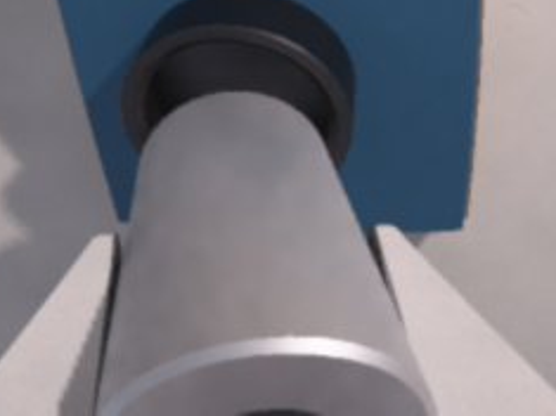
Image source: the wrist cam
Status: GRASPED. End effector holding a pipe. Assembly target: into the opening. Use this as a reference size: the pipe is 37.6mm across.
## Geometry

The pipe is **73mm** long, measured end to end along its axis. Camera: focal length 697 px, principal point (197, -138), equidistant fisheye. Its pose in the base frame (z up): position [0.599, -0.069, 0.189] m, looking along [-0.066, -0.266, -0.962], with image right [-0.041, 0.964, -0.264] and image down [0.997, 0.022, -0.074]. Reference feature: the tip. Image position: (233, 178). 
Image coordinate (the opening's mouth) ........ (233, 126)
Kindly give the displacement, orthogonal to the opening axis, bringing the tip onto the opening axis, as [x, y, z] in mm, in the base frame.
[-1.8, -2.8, 0.8]

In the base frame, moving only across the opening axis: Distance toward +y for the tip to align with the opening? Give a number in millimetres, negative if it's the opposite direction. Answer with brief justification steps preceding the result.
Move to the right ≈ -3.2 mm, along [0.21, 0.97, -0.12]
Move away from the viewer ≈ -1.2 mm, along [0.91, -0.24, -0.35]
y: -3.2 × 0.97 + -1.2 × -0.24 = -2.8 mm
Answer: -2.8

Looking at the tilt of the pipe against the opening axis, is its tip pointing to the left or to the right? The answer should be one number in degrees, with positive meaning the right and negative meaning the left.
-9

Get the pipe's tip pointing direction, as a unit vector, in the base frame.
[-0.08, -0.27, -0.96]

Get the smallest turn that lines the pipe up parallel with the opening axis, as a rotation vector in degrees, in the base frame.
[13, 16, -6]

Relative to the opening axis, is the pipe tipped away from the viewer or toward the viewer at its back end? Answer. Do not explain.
toward

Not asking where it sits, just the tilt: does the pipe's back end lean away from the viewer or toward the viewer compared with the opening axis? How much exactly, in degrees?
19 degrees toward
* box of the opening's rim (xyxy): [140, 48, 329, 194]
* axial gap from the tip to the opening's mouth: 14.0 mm
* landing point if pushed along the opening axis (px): (246, 134)
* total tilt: 22 degrees
